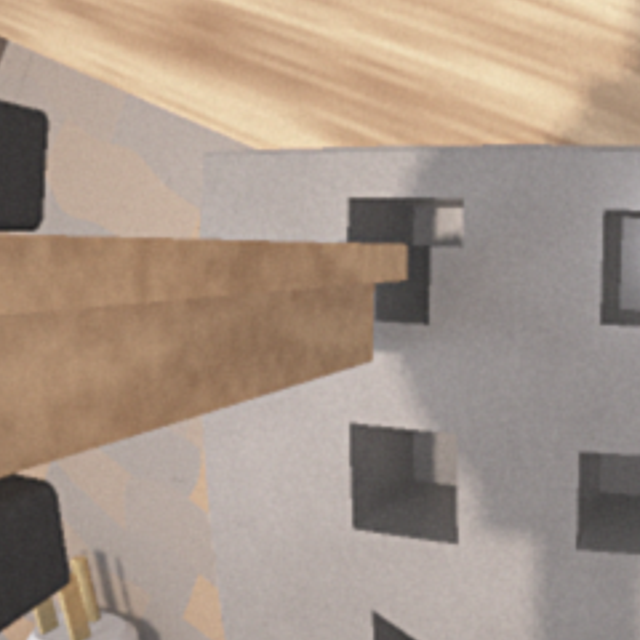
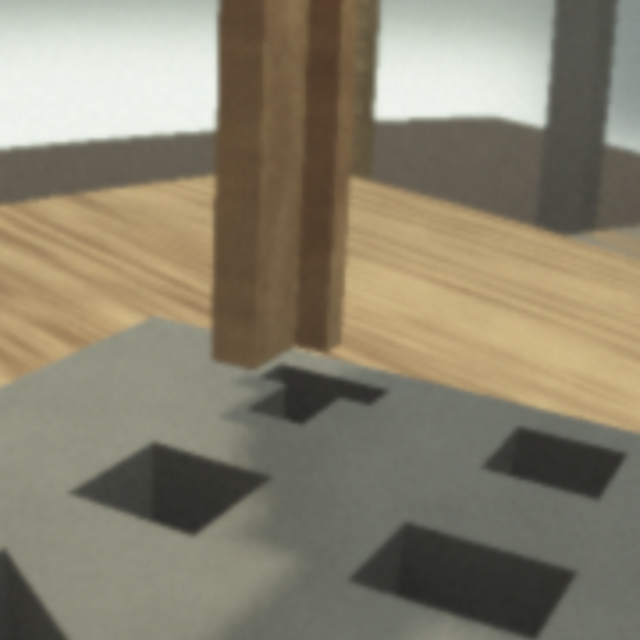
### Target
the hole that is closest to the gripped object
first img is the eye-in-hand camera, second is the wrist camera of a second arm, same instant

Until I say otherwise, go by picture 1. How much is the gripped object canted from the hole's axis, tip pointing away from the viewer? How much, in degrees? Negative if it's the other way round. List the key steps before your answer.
If it were straight, the gripped object would be seen about 26° from end-on
It's seen about 27° from end-on
Its back end leans 27 - 26 = 1° away from the viewer, so its tip points toward the viewer
Answer: -1
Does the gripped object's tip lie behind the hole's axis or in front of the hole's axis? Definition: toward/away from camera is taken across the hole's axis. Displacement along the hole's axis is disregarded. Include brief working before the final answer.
Picture 1: tip at (352, 301), hole at (402, 260)
Picture 2: tip at (262, 348), hole at (305, 395)
Let g be the gap along the axis, d the offset away from picture 1's camera, and s the offset downward in picture 1
s ≈ 4.9 mm
In picture 1 it looks 6.9 mm out along the axis: 0.38 g + 0.92 d - 0.06 s = 6.9
In picture 2 it looks 5.8 mm out along the axis: 0.92 g + 0.13 d - 0.36 s = 5.8
Solving: g = 7.6 mm, d = 4.7 mm
Answer: behind
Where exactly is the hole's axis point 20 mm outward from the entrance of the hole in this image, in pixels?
(337, 263)
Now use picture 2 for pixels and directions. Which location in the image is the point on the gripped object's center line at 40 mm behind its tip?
(272, 41)
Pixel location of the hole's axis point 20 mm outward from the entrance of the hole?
(313, 253)
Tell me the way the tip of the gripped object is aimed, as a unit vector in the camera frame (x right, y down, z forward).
[-0.01, 0.93, 0.37]
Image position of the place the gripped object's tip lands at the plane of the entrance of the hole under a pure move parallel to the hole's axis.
(260, 401)
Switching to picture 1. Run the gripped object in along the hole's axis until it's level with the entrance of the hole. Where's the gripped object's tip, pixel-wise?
(375, 298)
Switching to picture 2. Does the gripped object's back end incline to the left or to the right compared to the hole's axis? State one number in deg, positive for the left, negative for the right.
0
